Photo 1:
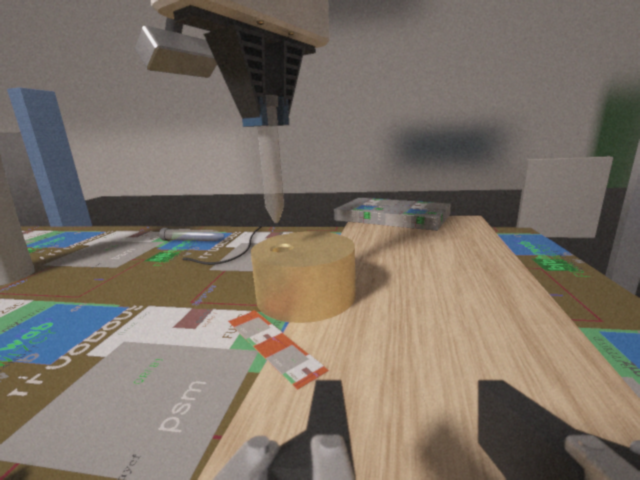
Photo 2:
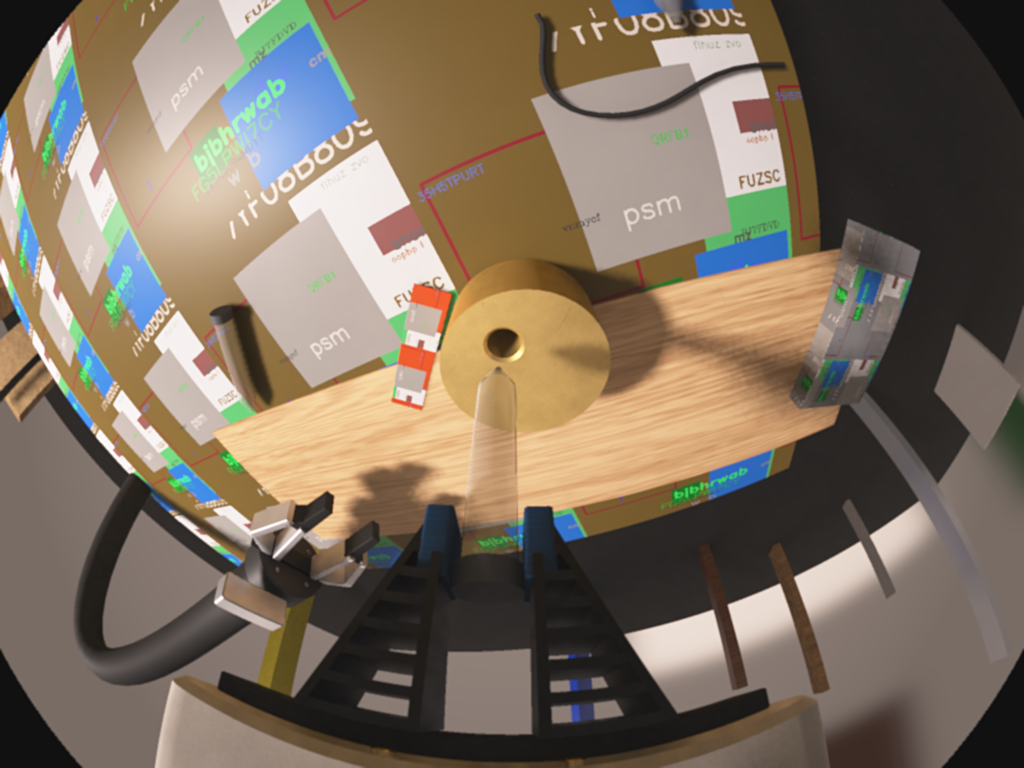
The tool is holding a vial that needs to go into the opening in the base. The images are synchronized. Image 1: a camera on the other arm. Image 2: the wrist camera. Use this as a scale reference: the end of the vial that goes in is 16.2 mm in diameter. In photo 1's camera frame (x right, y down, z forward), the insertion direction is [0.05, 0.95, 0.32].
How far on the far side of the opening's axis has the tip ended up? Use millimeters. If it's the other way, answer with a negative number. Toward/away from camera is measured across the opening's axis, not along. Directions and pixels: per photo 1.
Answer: -1

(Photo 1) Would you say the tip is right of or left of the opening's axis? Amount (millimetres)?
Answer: Left, 3 mm
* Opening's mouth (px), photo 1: [281, 248]
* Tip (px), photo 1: [276, 222]
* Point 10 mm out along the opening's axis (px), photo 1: [280, 237]
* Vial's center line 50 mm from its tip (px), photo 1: [271, 164]
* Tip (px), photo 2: [498, 370]
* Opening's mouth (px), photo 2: [503, 345]
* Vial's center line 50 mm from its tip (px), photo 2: [494, 451]
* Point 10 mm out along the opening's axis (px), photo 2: [503, 355]
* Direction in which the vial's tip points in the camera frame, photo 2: [0.00, -0.60, 0.80]
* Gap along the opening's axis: 25 mm
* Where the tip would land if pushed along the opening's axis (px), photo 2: [499, 342]
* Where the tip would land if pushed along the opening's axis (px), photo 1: [278, 248]
